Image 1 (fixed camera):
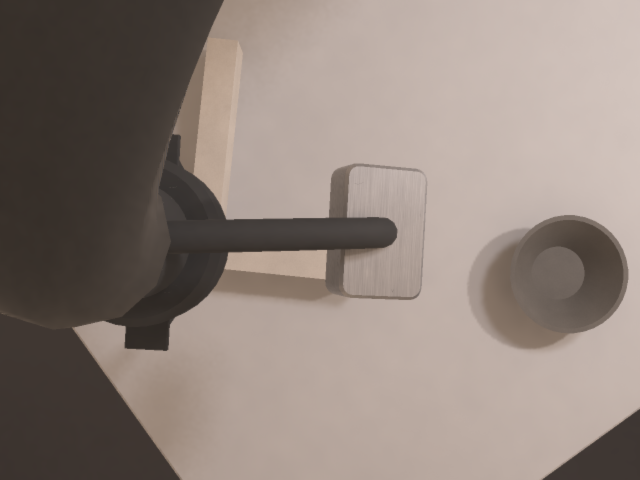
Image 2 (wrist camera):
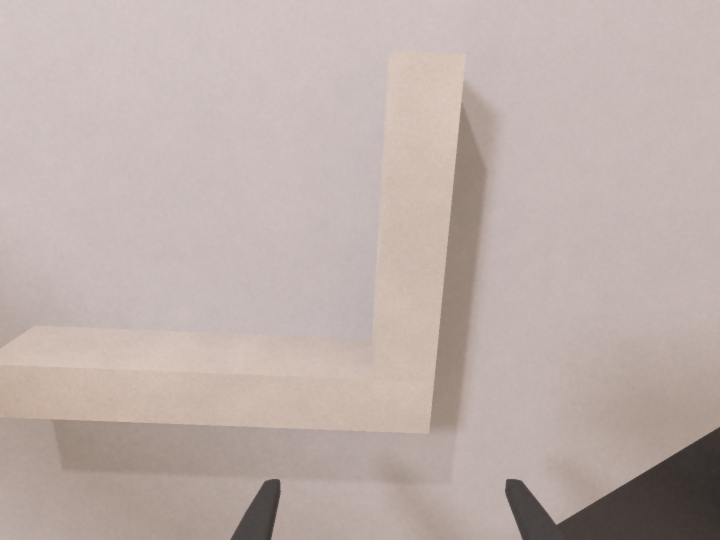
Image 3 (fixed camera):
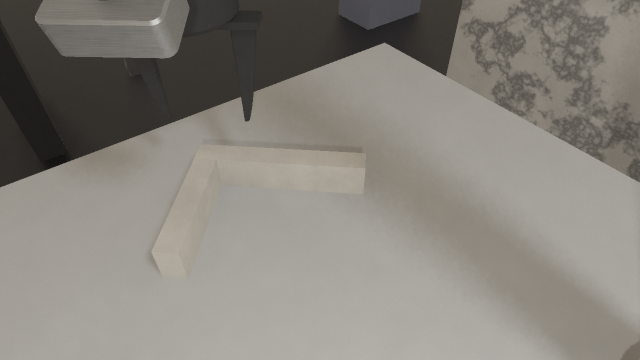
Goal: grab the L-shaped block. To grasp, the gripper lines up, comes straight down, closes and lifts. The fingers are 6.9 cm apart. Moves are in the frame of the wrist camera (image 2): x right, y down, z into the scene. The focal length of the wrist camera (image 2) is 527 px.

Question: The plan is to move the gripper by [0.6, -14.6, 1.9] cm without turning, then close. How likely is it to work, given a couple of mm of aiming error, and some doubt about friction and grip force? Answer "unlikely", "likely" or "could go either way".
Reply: unlikely
